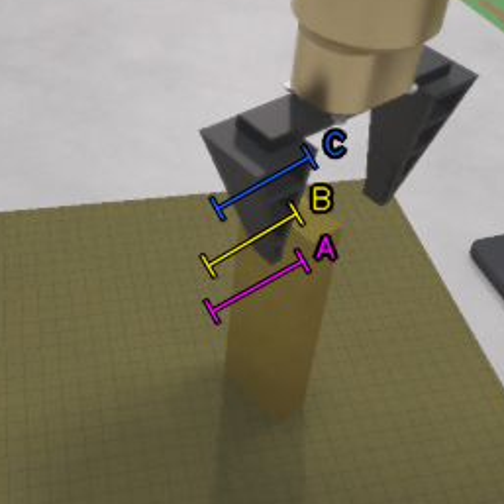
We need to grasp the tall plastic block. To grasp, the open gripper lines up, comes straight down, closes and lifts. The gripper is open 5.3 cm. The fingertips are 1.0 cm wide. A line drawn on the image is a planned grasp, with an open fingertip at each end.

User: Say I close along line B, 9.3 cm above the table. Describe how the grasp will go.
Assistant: It's held firmly, and lifts cleanly.
